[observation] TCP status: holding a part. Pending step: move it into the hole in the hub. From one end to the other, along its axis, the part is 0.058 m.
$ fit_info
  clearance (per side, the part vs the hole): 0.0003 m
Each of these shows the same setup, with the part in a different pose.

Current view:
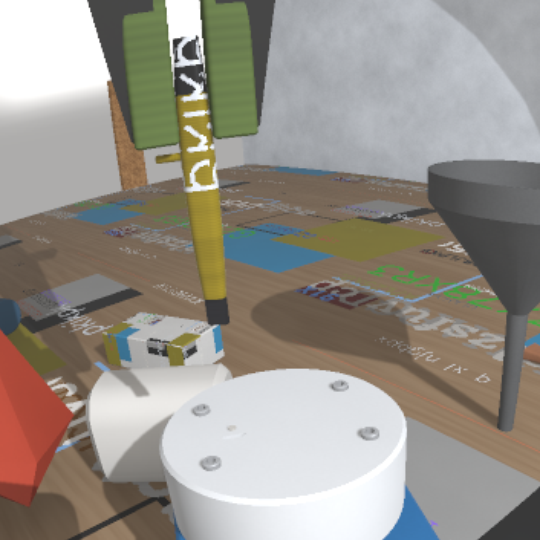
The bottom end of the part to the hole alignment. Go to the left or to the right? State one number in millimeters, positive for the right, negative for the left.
-0.1

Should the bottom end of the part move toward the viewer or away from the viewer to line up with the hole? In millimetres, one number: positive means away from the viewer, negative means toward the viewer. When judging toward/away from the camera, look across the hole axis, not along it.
-1.3

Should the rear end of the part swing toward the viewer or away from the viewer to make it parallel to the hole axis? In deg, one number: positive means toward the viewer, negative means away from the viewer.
0

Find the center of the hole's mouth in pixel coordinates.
x=234, y=436

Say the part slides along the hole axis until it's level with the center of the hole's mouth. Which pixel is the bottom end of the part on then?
x=234, y=433

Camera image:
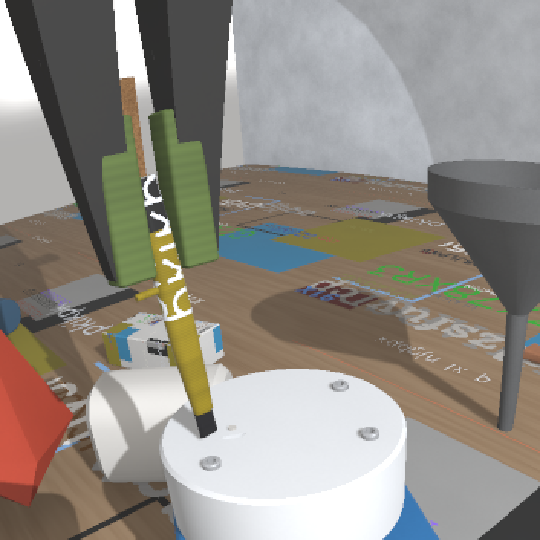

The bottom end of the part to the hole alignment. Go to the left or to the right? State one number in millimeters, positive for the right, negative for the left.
5.3

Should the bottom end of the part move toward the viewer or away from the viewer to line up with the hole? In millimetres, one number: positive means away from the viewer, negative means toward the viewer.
-1.2

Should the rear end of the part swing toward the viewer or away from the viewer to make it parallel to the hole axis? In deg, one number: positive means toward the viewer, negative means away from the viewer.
5

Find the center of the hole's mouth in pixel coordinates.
x=234, y=436

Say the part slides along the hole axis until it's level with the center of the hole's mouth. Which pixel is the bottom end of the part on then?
x=210, y=437

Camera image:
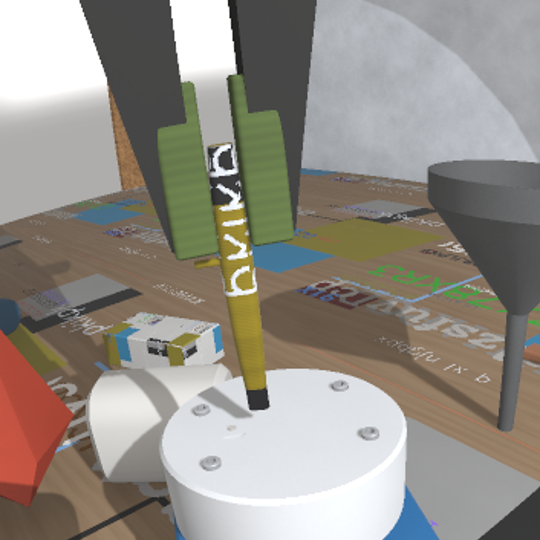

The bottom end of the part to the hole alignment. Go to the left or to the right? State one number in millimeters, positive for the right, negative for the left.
-6.5

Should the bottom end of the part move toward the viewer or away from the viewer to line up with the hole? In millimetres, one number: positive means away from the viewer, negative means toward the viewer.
-0.8

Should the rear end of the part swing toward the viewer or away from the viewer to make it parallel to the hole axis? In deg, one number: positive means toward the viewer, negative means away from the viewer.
-3

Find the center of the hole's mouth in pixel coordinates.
x=234, y=436

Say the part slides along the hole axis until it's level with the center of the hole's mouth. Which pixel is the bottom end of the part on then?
x=262, y=430

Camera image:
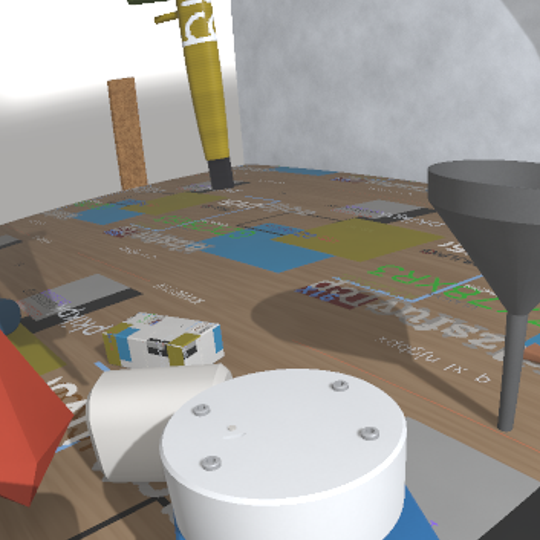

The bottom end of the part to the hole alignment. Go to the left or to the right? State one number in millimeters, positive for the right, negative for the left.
-4.1

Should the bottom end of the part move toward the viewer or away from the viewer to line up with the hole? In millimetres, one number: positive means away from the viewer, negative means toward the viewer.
-0.3

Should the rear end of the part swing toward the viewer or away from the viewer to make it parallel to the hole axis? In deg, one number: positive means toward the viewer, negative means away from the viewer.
2

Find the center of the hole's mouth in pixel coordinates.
x=234, y=436

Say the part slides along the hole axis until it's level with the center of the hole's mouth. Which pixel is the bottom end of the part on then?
x=251, y=433

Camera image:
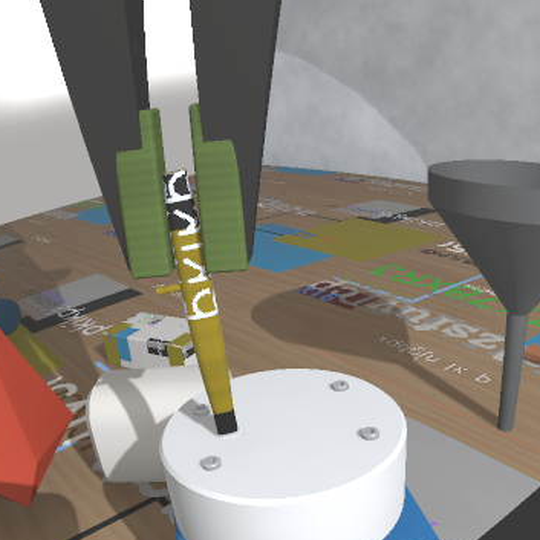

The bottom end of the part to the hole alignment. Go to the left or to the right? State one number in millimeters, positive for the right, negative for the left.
1.2

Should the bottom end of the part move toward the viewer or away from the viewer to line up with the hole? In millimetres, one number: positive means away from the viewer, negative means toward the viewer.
0.2

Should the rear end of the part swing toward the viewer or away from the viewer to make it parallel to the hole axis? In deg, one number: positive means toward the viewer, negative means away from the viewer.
1

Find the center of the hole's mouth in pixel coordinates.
x=234, y=436

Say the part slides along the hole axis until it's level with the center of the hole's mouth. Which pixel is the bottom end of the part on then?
x=229, y=437

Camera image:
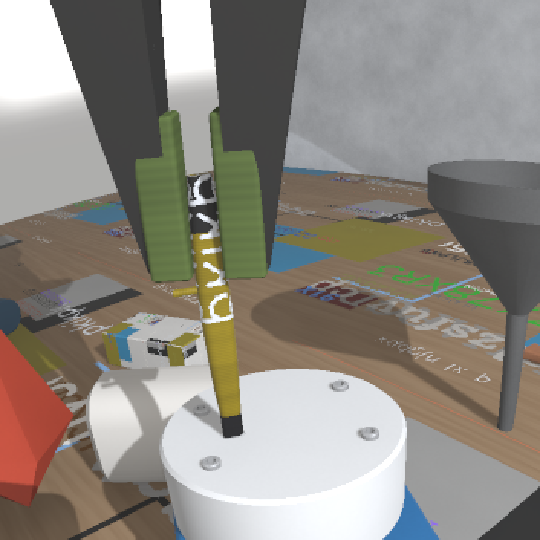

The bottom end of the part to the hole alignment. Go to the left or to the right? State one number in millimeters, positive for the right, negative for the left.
0.0

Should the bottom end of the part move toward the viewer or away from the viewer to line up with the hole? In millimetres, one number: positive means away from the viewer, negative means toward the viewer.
0.0

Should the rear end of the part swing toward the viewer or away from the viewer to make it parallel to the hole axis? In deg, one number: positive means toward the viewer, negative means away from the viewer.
0

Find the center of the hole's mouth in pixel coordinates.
x=234, y=436

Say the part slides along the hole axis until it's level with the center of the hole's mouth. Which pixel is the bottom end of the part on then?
x=234, y=436

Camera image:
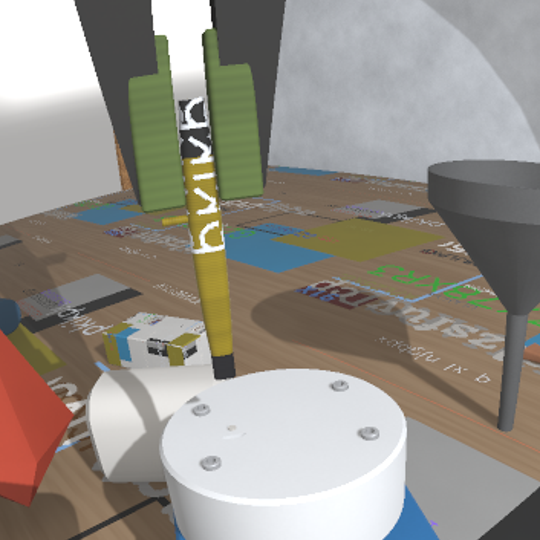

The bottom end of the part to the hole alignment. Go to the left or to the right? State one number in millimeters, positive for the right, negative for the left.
0.0

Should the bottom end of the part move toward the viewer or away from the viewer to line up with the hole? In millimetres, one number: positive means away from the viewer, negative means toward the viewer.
0.0

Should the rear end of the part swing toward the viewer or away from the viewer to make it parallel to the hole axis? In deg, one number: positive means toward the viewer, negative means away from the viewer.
0

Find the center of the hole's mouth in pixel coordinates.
x=234, y=436

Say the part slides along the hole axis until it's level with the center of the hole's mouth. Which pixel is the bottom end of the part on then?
x=234, y=436

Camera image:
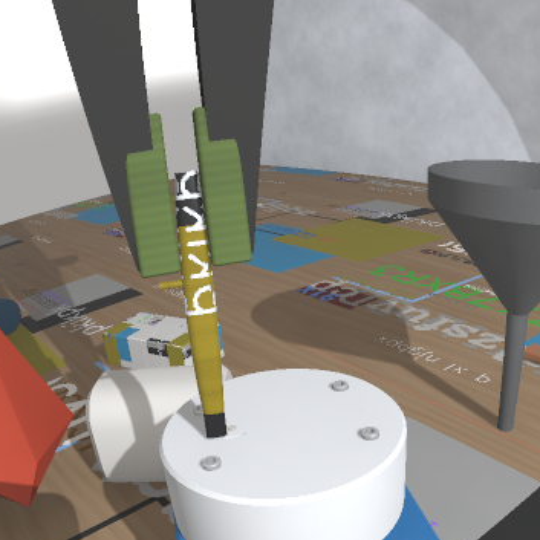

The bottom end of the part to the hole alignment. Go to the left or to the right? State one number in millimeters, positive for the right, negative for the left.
3.8

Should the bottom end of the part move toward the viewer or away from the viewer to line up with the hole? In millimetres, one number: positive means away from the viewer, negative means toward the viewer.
0.1

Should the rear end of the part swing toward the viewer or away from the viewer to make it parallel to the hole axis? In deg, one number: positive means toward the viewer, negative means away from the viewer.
10

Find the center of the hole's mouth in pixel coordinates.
x=234, y=436

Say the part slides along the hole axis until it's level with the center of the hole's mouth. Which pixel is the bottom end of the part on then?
x=217, y=439
